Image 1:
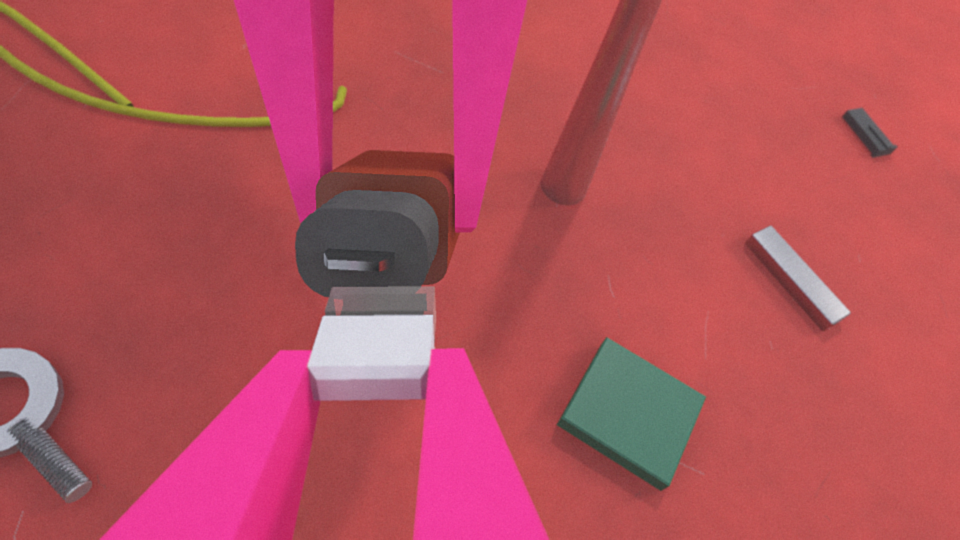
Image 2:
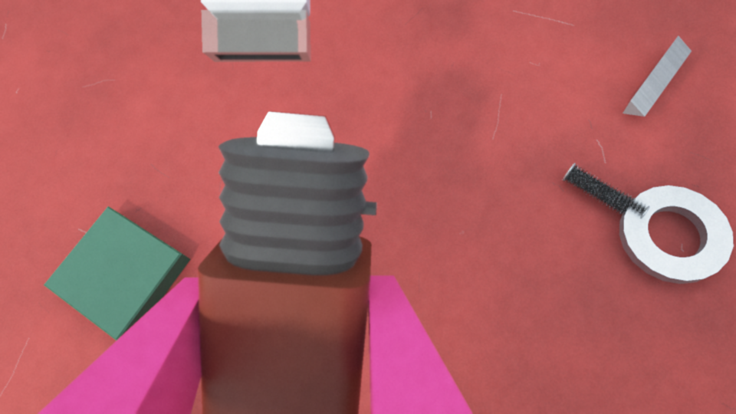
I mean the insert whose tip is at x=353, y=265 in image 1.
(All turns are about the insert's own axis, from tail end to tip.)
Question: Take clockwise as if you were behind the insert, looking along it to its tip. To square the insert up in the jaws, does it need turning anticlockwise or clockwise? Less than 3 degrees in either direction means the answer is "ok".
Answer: ok
